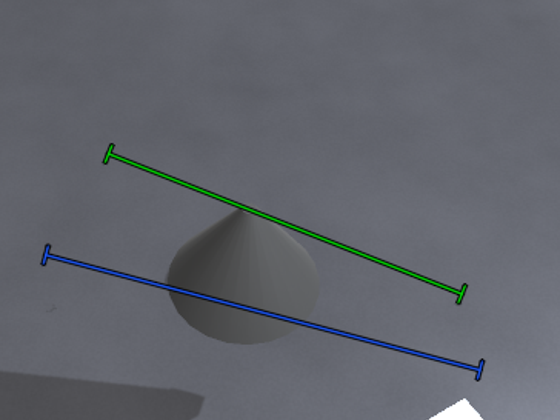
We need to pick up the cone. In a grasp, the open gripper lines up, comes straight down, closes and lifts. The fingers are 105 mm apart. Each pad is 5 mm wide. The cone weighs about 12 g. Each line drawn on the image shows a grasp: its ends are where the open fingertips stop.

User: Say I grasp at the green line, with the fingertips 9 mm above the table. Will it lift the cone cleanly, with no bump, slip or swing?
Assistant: No
